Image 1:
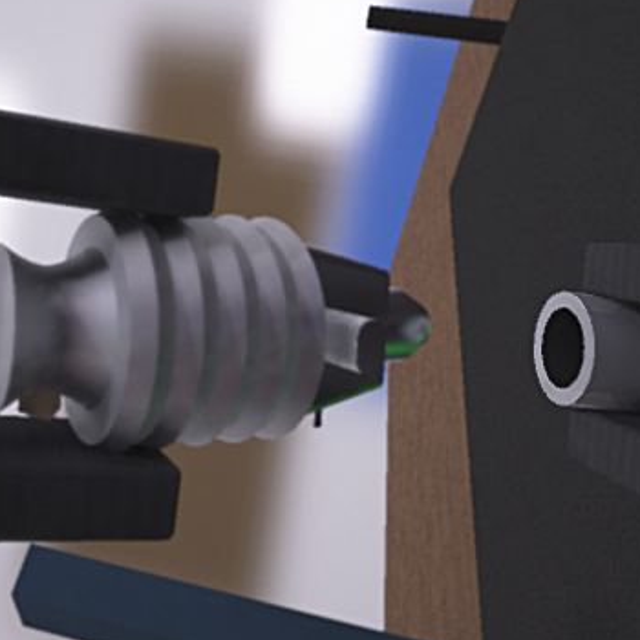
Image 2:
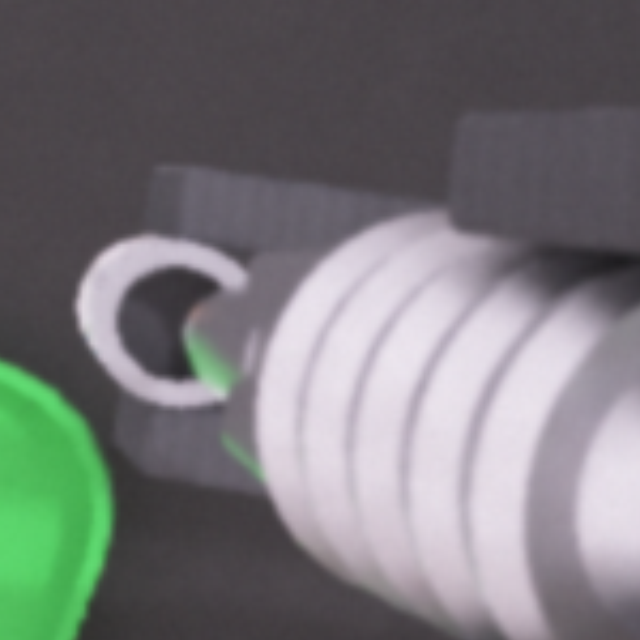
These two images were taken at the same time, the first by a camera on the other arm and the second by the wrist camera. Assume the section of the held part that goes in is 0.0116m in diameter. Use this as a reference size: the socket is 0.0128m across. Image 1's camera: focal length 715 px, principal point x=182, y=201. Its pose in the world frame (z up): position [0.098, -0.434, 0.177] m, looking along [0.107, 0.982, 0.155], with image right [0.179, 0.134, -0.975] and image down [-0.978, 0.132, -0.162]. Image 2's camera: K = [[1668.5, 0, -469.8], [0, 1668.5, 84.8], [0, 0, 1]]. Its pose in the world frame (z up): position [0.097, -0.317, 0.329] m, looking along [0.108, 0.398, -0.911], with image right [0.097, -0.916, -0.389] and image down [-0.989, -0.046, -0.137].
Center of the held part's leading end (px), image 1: x=415, y=324
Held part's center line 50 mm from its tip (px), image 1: x=119, y=326
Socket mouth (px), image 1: x=561, y=347
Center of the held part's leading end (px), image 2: x=218, y=332
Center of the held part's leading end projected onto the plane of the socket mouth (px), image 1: x=565, y=341
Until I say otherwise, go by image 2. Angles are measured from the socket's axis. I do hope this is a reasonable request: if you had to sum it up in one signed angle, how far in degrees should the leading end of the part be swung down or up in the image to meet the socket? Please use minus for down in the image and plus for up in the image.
-7°
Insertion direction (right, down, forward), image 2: [0.26, 0.06, 0.96]
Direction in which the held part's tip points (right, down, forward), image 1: [0.90, 0.07, 0.43]
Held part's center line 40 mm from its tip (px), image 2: x=543, y=442
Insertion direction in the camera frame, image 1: [0.99, 0.11, -0.01]
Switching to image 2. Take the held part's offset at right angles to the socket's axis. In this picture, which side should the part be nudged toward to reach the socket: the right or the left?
It should be nudged toward the left.
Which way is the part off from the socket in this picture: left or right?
right
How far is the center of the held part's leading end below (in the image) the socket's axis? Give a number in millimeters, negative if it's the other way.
-1
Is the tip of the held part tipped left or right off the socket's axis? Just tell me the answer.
Left
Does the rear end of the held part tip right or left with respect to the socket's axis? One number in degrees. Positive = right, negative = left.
+25
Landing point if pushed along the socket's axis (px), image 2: x=188, y=315
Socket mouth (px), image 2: x=177, y=323
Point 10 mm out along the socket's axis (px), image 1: x=499, y=340
